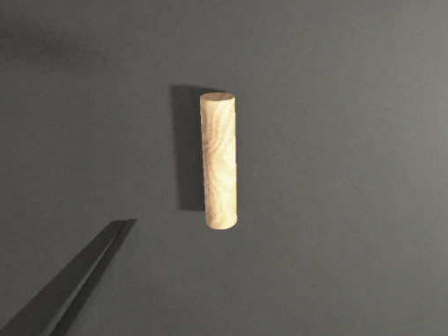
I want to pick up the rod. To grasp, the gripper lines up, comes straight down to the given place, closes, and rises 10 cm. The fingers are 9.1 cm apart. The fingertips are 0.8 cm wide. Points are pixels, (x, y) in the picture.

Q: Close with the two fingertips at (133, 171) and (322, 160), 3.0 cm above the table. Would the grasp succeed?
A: No.
